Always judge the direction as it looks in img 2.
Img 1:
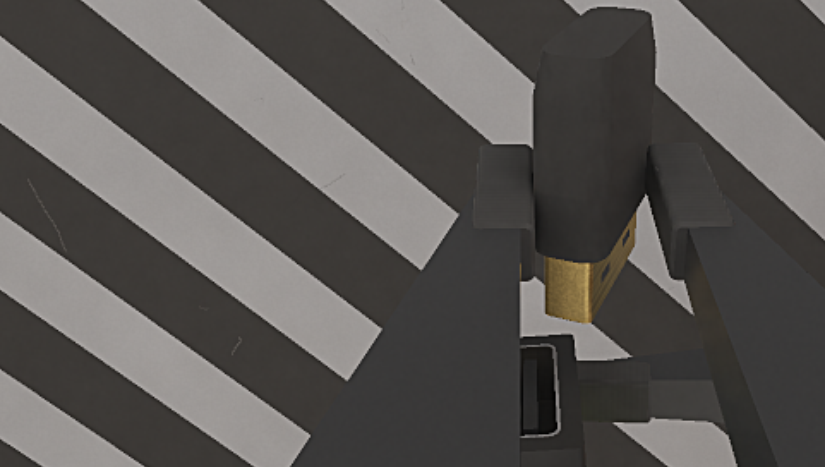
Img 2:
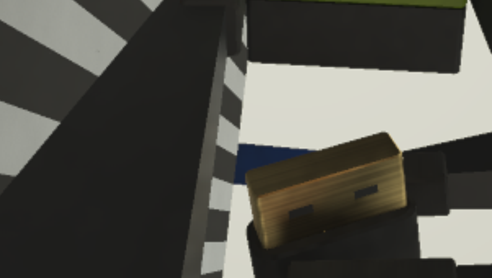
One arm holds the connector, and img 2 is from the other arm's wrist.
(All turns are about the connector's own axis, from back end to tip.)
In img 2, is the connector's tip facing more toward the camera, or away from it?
toward

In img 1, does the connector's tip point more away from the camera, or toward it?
away

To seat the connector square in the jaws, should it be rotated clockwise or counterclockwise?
clockwise

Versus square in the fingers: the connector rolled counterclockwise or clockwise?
counterclockwise
